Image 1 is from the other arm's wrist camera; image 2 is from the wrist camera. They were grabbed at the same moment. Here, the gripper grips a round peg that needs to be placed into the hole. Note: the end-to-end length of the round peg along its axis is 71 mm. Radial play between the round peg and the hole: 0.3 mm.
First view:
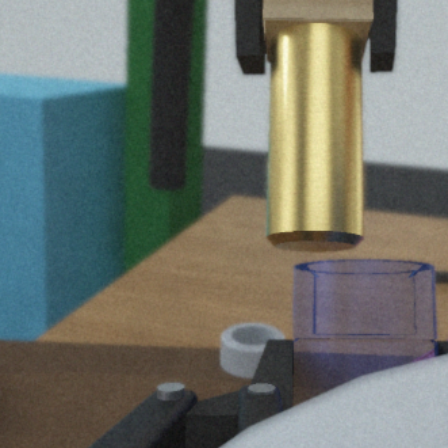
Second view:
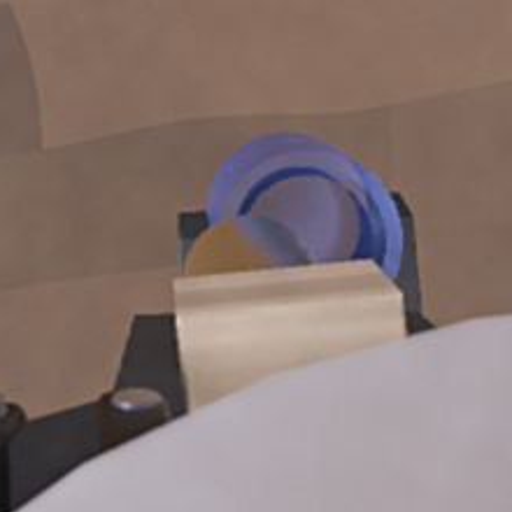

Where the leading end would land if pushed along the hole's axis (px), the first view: [314, 264]
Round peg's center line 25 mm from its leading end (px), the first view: [315, 144]
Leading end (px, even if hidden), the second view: [247, 278]
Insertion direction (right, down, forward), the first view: [-0.01, 0.97, -0.24]
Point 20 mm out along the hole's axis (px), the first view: [362, 185]
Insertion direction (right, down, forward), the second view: [0.01, -0.04, 1.00]
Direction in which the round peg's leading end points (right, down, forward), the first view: [-0.01, 0.97, -0.24]
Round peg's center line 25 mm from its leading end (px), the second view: [261, 314]
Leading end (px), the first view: [315, 246]
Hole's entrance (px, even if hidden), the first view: [363, 267]
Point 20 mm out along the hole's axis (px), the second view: [325, 266]
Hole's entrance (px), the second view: [308, 242]

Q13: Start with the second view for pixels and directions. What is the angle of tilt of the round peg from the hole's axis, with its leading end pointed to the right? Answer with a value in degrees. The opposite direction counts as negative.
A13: -0.1

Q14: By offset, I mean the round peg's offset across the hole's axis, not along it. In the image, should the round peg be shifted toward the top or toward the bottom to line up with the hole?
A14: Toward the top

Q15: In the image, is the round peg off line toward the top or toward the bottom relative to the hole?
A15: Toward the bottom
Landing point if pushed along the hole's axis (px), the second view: [245, 273]

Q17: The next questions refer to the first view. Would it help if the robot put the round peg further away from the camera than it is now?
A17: Yes
